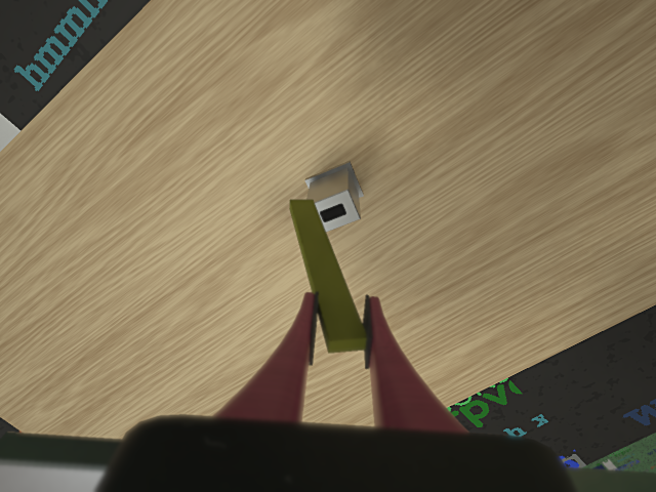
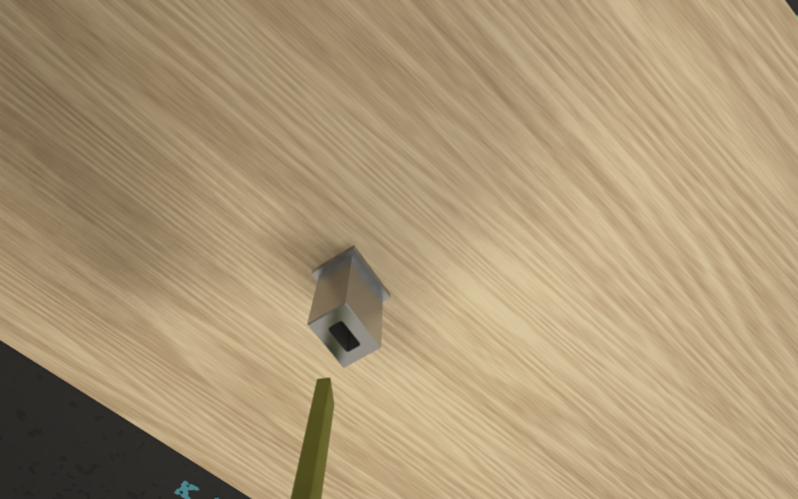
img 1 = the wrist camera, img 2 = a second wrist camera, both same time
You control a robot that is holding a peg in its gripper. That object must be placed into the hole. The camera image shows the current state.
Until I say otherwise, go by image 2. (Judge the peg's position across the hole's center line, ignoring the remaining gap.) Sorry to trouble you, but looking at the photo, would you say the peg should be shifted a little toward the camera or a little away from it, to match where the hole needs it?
toward
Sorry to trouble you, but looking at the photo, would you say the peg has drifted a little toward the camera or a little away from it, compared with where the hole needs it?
away
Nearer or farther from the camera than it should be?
farther
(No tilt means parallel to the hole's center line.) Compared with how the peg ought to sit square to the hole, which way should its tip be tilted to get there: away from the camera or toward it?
Toward it
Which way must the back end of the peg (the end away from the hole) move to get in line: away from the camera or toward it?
Away from the camera
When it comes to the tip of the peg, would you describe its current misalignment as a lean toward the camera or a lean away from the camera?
Away
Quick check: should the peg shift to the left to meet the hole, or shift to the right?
It should shift to the right.
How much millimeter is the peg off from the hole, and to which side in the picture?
3.3 mm to the left
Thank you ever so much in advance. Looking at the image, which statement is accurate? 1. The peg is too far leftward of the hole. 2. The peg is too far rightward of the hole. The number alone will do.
1
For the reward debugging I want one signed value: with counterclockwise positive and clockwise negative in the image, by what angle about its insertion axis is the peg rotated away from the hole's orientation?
-27°
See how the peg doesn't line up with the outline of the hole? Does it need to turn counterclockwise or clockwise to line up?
counterclockwise
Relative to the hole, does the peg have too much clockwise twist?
Yes.
